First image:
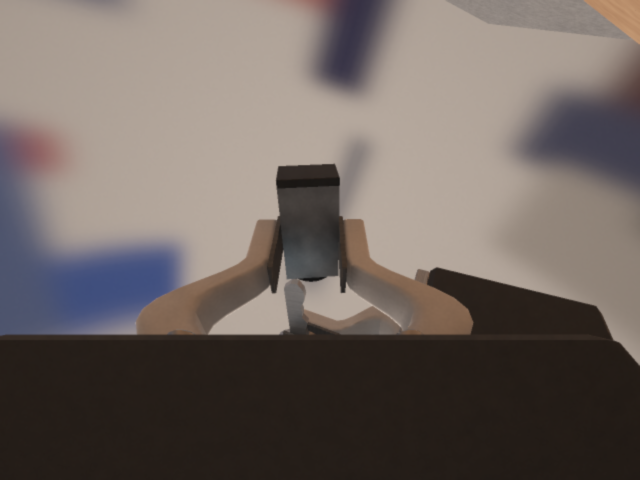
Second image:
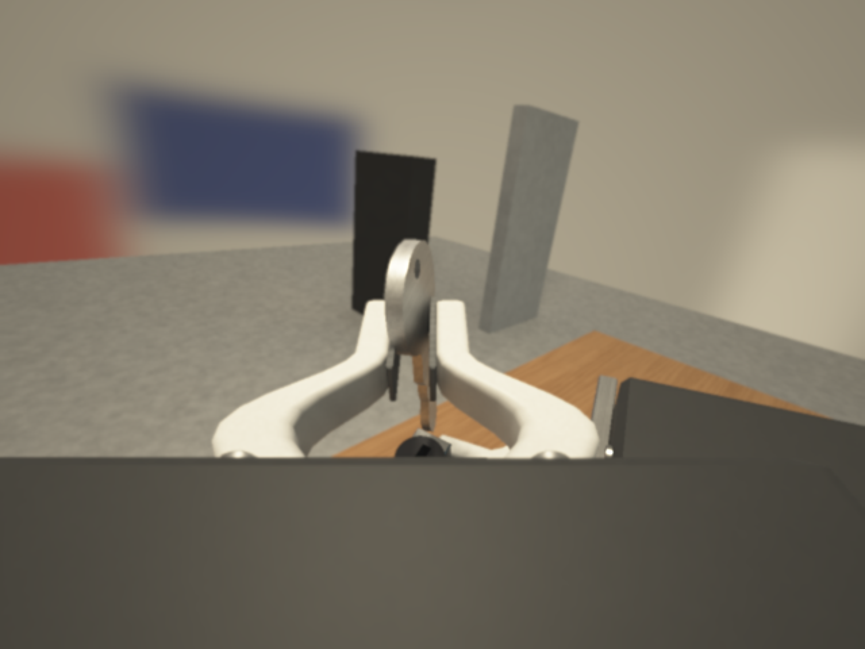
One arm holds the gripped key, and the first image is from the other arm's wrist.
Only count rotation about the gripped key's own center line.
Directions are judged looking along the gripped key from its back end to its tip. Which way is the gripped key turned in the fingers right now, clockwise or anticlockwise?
Clockwise
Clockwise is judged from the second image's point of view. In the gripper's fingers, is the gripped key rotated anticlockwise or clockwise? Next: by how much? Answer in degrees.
Clockwise, 13 deg
